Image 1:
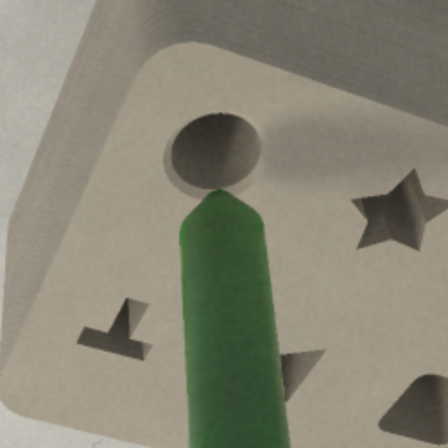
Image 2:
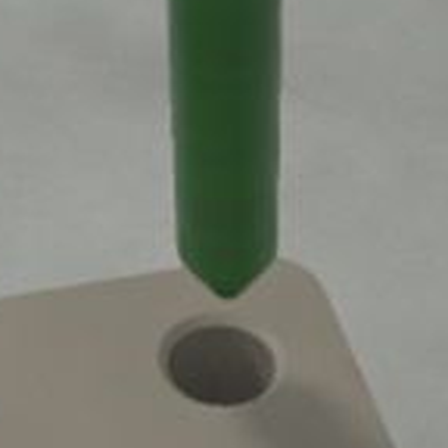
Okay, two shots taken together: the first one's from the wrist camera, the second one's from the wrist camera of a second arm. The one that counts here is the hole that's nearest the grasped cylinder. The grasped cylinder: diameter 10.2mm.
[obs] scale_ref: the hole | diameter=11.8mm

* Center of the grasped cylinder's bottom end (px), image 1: (218, 199)
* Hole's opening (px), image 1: (216, 156)
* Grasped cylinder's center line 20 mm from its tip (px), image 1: (228, 315)
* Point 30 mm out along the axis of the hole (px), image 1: (240, 311)
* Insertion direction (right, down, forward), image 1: [0.00, -0.75, 0.66]
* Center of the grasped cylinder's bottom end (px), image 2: (227, 288)
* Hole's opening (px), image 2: (222, 358)
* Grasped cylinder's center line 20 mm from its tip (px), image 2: (226, 141)
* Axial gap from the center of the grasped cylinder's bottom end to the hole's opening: 9.9 mm
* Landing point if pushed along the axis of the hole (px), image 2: (222, 353)
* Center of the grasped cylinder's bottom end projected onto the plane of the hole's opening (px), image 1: (211, 153)
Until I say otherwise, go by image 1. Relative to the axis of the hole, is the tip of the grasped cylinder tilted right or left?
Right
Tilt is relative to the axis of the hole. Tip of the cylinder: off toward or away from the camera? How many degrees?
Toward, 3°
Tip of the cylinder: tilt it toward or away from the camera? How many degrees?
Away, 3°
